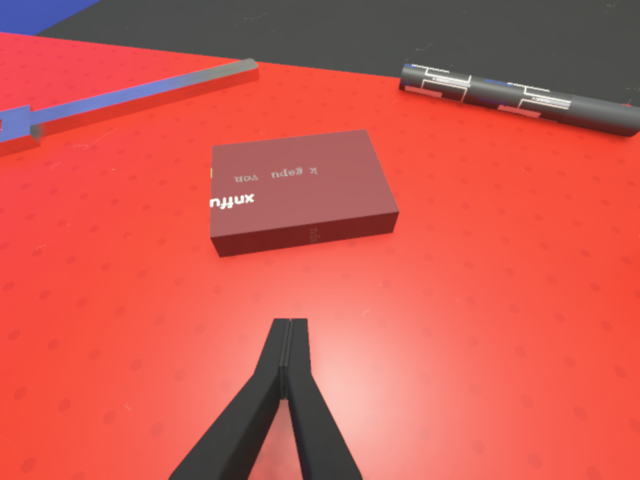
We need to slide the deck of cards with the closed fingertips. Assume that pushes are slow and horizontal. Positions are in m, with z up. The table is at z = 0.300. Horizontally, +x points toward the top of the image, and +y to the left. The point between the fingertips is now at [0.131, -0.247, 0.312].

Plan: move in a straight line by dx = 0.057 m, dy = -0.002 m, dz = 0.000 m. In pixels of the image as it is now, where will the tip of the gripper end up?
[302, 208]

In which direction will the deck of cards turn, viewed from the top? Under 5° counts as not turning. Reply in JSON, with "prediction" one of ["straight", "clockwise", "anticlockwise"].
{"prediction": "straight"}
